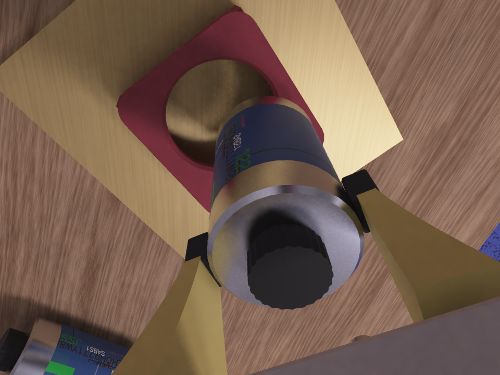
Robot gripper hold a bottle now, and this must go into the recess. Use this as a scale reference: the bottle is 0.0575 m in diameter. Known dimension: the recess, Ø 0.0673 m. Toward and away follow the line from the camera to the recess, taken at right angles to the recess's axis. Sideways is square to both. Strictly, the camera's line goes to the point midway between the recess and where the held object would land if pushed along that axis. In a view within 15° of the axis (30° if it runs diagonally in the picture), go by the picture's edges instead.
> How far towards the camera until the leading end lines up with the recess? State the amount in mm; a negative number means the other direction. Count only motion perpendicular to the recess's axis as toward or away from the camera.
19.5
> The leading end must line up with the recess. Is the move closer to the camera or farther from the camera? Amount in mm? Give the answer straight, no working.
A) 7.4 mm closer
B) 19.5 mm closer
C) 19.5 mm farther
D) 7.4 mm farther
B
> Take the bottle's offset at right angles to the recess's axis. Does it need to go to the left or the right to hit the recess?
left
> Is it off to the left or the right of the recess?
right
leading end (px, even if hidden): (265, 142)
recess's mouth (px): (223, 118)
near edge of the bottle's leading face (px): (247, 102)
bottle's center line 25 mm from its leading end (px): (269, 162)
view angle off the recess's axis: 20 deg
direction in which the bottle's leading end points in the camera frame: [-0.03, -0.51, 0.86]
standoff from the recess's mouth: 15.1 mm
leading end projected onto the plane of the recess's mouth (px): (260, 133)
